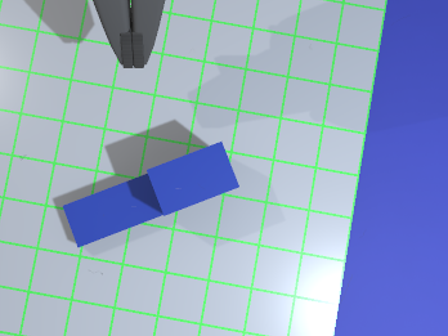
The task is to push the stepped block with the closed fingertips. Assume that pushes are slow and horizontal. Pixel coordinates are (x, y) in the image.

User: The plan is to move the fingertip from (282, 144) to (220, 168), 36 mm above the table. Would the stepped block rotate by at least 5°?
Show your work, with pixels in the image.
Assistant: In the image, it goes mostly left.
The center of mass is at (169, 188).
The push's line passes through the center of mass.
Pushing left, through the center of mass, slides it with almost no turn.
Answer: No
